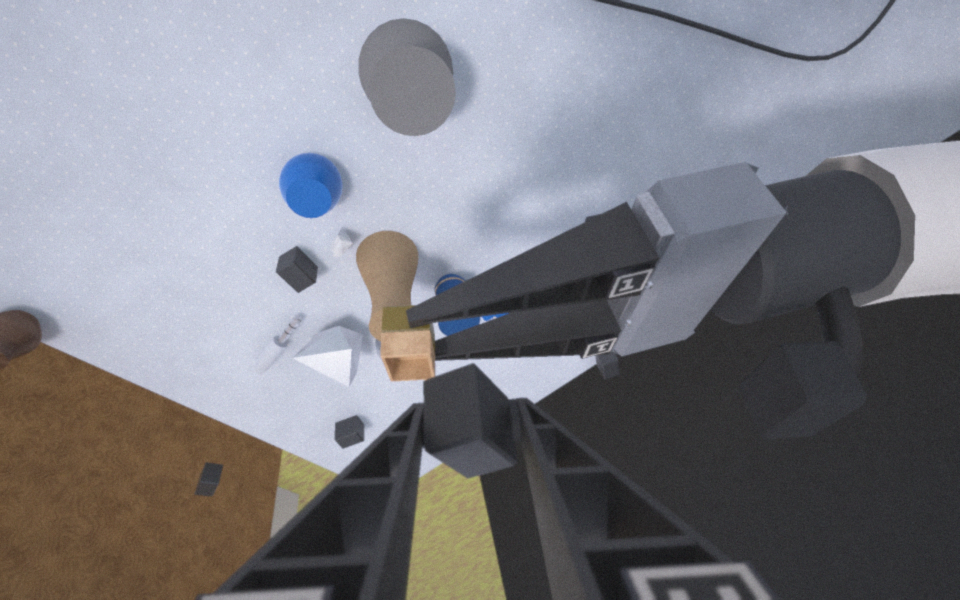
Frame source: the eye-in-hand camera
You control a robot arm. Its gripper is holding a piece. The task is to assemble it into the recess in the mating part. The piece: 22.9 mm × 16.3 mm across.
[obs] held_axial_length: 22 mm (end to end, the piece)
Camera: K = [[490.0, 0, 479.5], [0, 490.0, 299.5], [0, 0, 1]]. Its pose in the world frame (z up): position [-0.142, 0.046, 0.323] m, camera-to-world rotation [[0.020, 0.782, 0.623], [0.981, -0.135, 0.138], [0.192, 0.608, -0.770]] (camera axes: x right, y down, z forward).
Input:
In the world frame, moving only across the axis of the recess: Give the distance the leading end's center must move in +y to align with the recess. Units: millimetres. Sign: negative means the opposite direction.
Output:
-21.3
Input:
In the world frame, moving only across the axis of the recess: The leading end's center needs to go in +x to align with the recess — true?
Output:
Yes
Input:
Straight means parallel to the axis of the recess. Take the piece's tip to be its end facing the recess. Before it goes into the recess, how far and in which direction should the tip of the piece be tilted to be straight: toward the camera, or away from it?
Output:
9° toward the camera
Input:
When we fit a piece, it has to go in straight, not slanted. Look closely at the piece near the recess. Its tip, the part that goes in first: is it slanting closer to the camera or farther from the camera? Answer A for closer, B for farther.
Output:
B
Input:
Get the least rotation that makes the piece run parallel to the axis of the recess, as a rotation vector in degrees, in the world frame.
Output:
[2, 9, 0]
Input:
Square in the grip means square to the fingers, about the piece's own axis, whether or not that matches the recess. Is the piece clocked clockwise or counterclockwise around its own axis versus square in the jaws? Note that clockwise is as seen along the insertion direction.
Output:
Counterclockwise
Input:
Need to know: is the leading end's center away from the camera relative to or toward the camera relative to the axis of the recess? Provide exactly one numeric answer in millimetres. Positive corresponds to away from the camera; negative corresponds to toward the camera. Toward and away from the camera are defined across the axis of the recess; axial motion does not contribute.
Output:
-57.7
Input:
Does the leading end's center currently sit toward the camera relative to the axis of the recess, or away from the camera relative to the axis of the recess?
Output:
Toward
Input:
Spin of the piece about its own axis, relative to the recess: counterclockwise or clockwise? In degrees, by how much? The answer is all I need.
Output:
25 degrees counterclockwise
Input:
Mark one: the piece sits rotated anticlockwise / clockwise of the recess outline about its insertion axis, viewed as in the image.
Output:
anticlockwise
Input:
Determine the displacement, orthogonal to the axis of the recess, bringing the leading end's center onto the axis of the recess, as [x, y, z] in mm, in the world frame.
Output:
[52.7, -21.3, -22.2]
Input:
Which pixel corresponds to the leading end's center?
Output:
(466, 386)
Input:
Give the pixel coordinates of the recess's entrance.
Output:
(409, 368)
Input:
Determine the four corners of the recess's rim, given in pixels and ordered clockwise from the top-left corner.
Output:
(384, 358), (427, 355), (431, 378), (393, 380)
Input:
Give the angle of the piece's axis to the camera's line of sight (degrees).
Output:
60
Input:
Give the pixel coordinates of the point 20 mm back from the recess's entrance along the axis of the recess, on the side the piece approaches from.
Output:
(408, 414)
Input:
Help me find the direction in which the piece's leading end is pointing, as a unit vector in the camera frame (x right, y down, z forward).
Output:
[-0.10, -0.76, 0.64]
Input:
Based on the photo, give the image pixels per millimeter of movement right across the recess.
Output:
2.4
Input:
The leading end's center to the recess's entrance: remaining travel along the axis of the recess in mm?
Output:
31.6 mm
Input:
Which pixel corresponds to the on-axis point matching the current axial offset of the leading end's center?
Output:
(408, 443)
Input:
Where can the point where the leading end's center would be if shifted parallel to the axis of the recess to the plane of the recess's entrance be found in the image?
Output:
(462, 295)
